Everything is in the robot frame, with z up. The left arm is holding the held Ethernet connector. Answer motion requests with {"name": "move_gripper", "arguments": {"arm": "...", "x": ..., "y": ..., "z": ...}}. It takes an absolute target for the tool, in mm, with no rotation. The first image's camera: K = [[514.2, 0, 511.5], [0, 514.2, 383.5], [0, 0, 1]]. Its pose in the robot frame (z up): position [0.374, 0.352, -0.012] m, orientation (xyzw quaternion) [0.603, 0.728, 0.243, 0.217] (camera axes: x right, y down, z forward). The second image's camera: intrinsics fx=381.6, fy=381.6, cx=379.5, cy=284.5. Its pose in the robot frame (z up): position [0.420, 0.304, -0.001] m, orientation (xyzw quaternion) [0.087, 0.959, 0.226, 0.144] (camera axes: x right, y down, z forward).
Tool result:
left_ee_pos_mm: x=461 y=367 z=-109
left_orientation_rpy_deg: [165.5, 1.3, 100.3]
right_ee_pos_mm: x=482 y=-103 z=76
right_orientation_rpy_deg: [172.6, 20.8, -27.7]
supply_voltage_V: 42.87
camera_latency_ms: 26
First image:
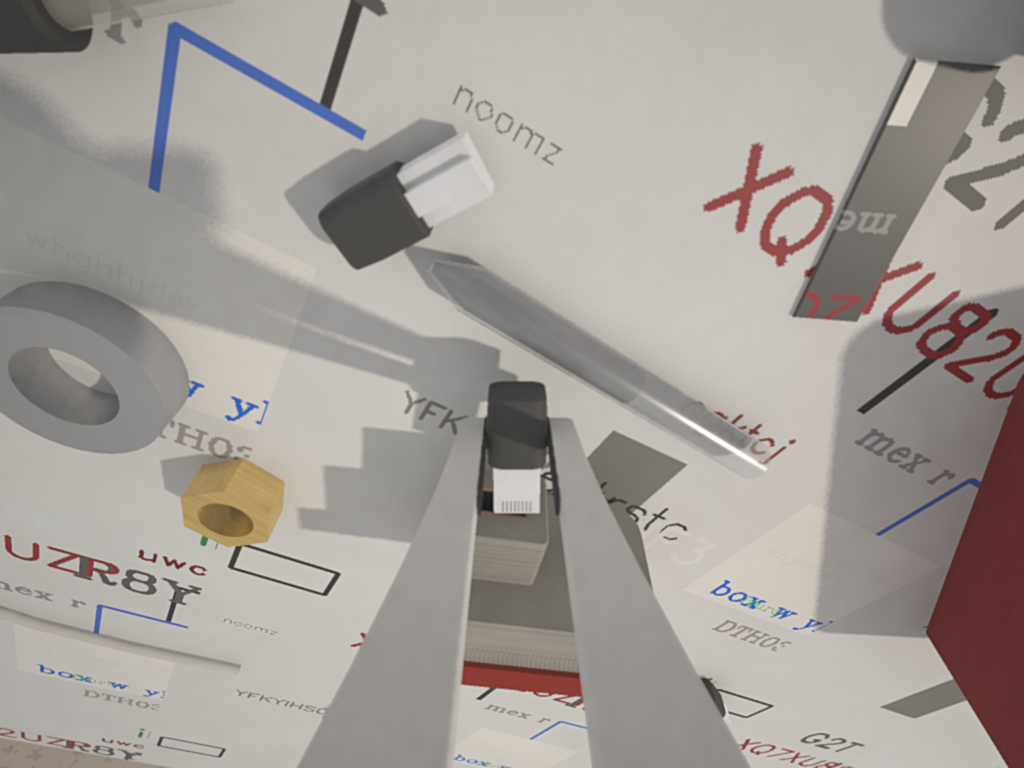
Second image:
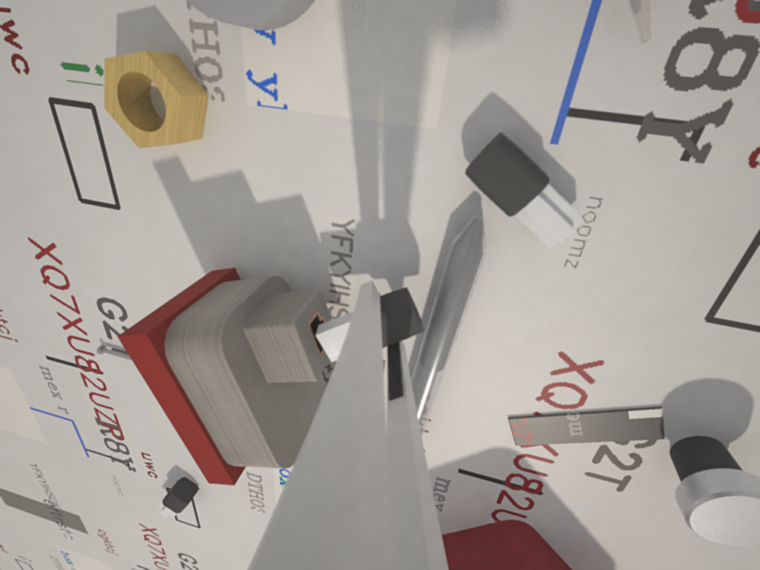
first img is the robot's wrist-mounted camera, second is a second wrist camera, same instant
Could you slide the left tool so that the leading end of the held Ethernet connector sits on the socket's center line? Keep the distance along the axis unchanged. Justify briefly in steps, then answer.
Now at x=461 y=367 z=-109
Move by x=0 y=-3 z=-2
x: 461 + 0 = 461
y: 367 - 3 = 364
z: -109 - 2 = -111
Answer: {"name": "move_gripper", "arguments": {"arm": "left", "x": 461, "y": 364, "z": -111}}
